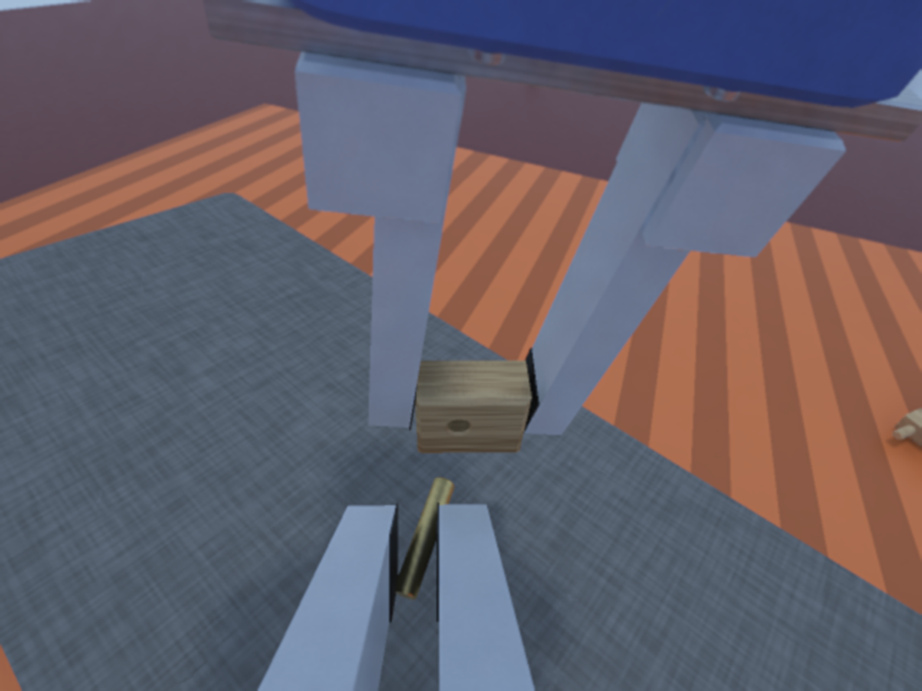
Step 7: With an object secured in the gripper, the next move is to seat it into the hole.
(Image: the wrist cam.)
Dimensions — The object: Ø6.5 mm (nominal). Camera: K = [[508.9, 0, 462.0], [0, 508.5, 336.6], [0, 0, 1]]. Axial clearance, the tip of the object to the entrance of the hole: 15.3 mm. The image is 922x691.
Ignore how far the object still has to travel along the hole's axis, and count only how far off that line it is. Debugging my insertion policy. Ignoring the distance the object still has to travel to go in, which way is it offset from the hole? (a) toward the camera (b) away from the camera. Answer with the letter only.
b
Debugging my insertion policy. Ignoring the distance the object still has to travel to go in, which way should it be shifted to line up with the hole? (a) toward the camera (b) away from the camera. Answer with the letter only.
a
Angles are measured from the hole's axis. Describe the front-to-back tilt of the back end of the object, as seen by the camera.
Leaning away from the camera
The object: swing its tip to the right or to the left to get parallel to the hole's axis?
left
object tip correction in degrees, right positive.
-20
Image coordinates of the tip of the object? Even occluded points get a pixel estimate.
[444, 482]
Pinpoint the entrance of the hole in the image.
[458, 427]
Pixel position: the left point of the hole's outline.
[447, 427]
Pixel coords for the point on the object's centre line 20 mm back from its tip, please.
[420, 550]
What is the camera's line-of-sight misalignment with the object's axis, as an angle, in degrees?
70
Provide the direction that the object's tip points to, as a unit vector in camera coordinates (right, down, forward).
[0.31, -0.75, 0.59]
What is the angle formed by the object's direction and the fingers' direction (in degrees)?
53
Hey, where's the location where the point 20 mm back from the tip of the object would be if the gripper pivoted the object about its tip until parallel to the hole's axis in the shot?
[445, 551]
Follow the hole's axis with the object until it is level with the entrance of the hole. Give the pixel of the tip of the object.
[444, 437]
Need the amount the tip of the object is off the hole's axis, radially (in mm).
6.8
